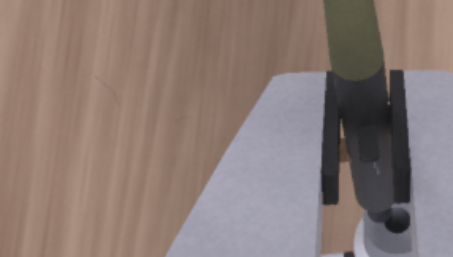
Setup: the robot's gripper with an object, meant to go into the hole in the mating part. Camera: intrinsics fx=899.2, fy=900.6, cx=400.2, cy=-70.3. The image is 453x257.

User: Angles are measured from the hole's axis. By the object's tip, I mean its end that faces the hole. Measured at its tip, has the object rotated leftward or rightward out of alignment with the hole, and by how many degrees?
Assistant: Rightward, 4°
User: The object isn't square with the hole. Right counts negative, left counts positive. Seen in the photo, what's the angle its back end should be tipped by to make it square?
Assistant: -4°
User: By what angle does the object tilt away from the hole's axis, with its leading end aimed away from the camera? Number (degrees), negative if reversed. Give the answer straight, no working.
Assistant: -3
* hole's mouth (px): [397, 220]
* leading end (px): [379, 211]
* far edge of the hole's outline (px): [397, 206]
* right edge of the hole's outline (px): [410, 220]
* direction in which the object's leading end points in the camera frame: [0.05, 0.68, 0.74]
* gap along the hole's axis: 3.0 mm
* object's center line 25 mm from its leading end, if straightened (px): [381, 137]
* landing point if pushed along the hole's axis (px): [379, 219]
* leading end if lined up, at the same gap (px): [397, 212]
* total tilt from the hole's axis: 5°
